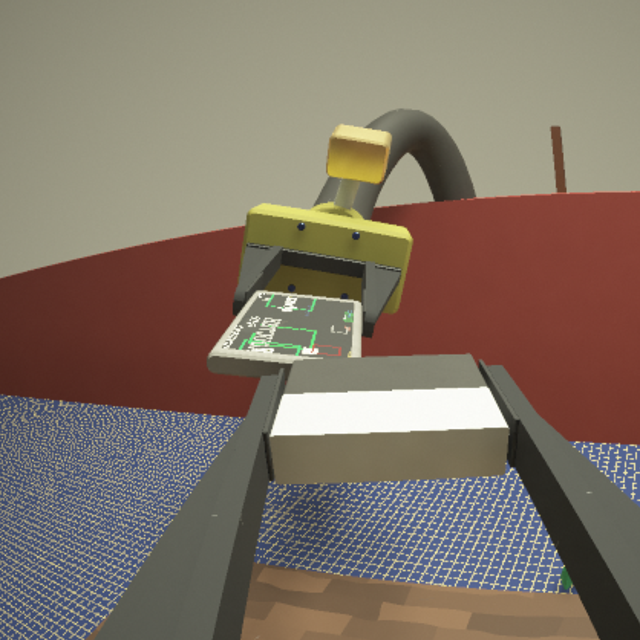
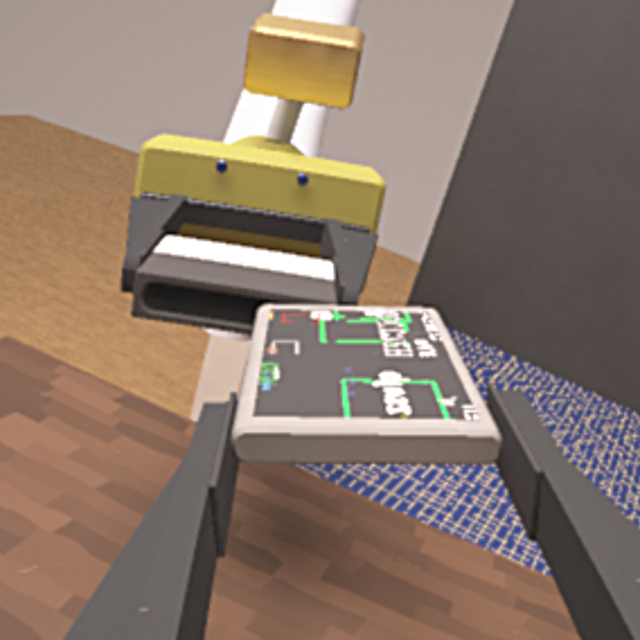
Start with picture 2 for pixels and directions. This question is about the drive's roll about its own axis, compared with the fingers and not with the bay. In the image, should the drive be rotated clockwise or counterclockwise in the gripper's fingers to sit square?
counterclockwise
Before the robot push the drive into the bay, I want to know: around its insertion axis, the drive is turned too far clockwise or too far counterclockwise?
Too far counterclockwise
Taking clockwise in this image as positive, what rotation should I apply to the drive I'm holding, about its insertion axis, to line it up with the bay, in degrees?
+8.8°
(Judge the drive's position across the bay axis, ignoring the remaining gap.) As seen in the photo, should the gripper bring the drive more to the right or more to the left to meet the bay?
It should bring it more to the left.
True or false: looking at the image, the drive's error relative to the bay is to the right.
True
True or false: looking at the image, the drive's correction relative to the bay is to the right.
False
